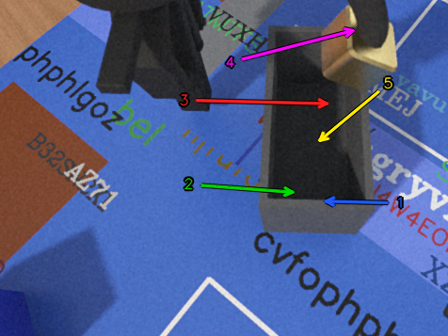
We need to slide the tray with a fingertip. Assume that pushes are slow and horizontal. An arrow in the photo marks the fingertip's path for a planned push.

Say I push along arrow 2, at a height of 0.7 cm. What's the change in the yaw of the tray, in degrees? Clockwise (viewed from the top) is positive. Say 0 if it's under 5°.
-14

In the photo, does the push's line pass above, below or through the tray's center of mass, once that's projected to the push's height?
Below it

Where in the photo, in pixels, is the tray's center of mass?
[312, 134]

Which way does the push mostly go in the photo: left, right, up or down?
right

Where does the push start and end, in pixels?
From [202, 185] to [292, 192]
